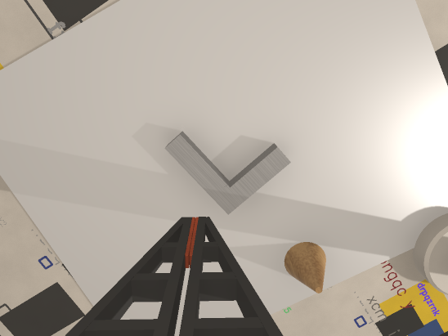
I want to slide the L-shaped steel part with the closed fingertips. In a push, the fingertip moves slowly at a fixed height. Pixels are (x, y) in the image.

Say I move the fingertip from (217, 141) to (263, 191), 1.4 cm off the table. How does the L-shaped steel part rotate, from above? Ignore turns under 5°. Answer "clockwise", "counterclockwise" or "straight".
clockwise
